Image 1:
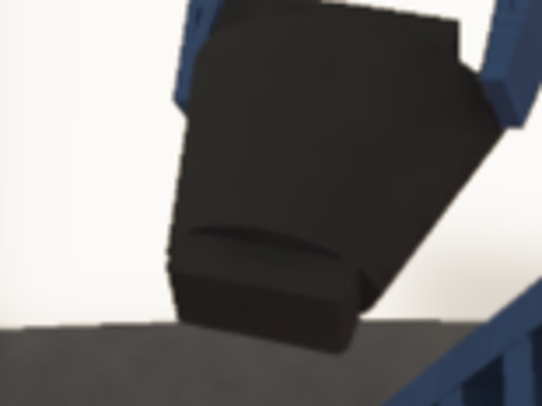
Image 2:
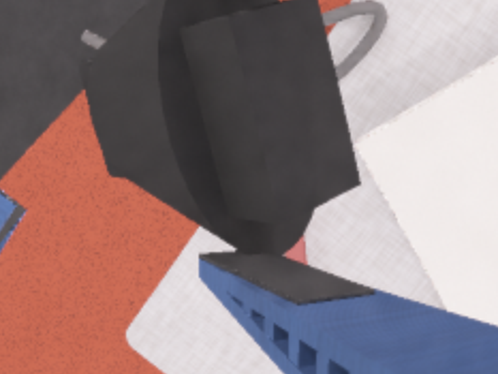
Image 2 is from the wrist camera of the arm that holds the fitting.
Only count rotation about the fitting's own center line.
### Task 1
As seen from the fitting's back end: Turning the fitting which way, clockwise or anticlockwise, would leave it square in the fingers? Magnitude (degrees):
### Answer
clockwise, 17°

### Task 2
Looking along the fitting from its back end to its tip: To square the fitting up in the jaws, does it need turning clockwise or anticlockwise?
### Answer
clockwise

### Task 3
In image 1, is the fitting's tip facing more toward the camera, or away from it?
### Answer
toward

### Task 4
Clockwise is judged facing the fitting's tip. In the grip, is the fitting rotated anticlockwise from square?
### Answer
no
